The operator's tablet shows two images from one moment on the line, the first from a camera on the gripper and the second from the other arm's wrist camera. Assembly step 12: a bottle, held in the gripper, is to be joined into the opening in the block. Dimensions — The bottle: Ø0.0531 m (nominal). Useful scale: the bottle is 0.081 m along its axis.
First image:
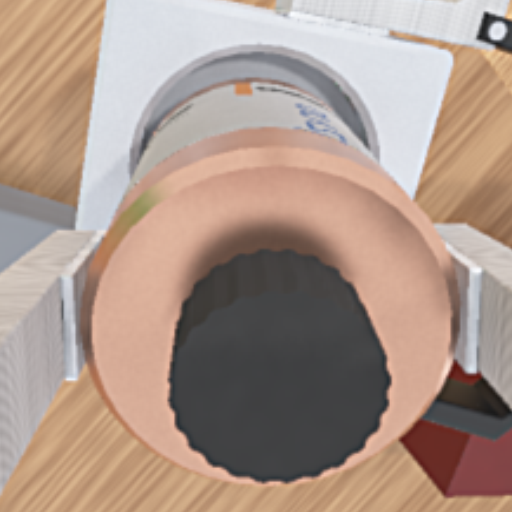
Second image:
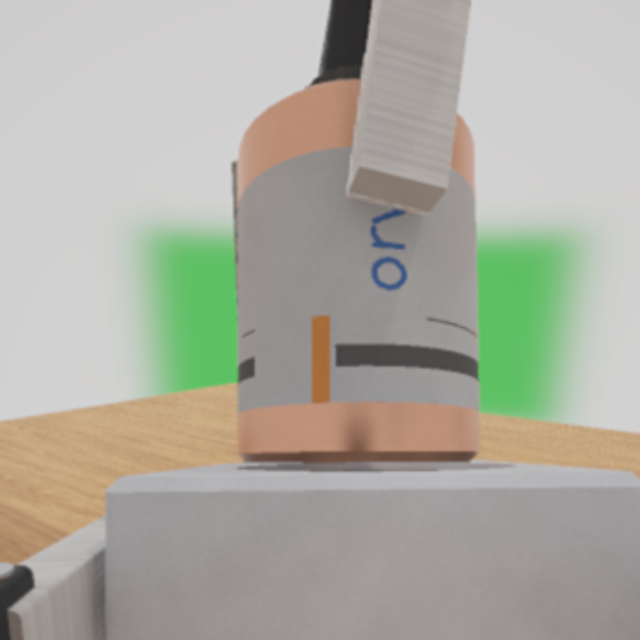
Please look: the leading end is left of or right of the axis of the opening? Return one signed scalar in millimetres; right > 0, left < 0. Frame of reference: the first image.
-1.9

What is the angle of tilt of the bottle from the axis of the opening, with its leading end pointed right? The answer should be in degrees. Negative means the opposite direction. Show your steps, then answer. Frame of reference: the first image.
Leading end at (251, 185)
50 mm back along its center line: (263, 275)
If it were straight, that would be at (270, 278)
The difference has a component of 6.6 px left
At about 6.02 px/mm, that's 6.6 / 6.02 = 1.1 mm
Its back end leans asin(1.1 / 50) = 1° that way, so its leading end points right
Answer: 1

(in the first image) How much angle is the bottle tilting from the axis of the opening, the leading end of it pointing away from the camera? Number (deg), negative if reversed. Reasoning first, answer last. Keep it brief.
If it were straight, the bottle would be seen about 18° from end-on
It's seen about 18° from end-on
Its back end leans 18 - 18 = 0°
Answer: 0

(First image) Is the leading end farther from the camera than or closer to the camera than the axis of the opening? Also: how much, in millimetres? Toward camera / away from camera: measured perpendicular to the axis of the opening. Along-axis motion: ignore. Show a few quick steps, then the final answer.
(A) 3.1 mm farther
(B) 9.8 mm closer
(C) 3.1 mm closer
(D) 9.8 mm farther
The first image: leading end at (251, 185), opening at (255, 171)
The second image: leading end at (357, 462), opening at (373, 465)
Let g be the gap along the axis, d the offset away from the first image's camera, and s the offset to the right in the first image
s ≈ -1.9 mm
In the first image it looks 3.1 mm out along the axis: 0.3 g + 0.95 d + 0.02 s = 3.1
In the second image it looks 0.7 mm out along the axis: 1.0 g - 0.02 d - 0.03 s = 0.7
Solving: g = 0.7 mm, d = 3.1 mm
Answer: A
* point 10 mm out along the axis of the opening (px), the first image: (258, 183)
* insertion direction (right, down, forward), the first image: [-0.04, -0.28, 0.96]
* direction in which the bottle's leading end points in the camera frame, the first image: [-0.02, -0.27, 0.96]
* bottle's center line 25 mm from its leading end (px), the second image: (356, 352)
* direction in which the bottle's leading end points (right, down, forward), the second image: [0.01, 1.00, -0.04]
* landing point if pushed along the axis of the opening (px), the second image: (357, 465)
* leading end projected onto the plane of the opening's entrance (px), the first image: (250, 184)

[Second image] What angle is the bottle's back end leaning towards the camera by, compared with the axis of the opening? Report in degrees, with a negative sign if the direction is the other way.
-1

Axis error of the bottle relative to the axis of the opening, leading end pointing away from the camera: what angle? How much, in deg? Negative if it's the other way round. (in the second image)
-1
